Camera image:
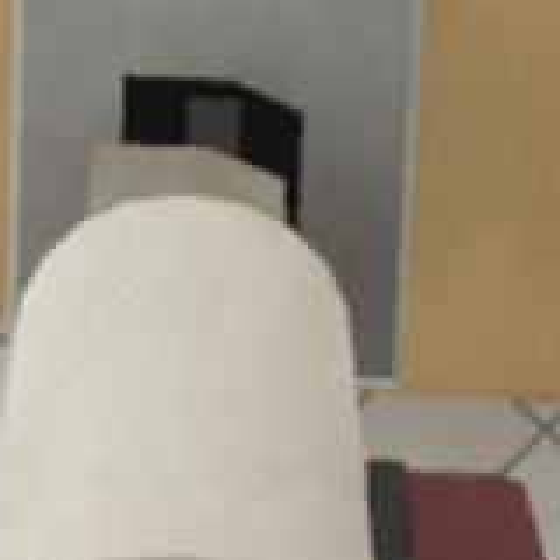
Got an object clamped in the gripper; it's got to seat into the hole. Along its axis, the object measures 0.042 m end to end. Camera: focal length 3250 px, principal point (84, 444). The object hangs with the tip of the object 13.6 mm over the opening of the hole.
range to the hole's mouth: 14.1 cm
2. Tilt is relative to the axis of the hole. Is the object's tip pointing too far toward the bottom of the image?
No
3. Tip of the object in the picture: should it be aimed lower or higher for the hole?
lower
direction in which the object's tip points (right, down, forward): [0.04, -0.39, 0.92]
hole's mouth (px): (210, 176)
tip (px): (186, 243)
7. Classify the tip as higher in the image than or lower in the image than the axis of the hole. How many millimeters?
0.2 mm higher
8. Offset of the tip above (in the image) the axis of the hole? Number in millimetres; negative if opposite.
0.2
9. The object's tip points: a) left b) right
a
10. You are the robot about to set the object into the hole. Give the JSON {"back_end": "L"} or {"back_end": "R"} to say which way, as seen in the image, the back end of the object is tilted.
{"back_end": "R"}
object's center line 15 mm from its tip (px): (181, 386)
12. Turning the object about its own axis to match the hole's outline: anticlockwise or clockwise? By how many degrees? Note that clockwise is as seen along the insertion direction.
0°
